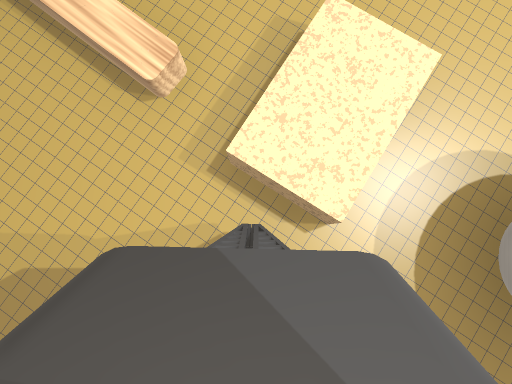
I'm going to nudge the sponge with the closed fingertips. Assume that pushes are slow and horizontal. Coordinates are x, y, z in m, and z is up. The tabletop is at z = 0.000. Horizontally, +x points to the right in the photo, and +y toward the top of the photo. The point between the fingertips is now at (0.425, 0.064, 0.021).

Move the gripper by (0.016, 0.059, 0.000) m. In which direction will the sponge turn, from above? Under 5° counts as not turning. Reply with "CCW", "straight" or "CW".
CW

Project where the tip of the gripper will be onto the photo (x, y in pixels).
(280, 126)

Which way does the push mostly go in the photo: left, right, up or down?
up

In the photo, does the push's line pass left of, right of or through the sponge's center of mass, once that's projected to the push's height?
Left of it
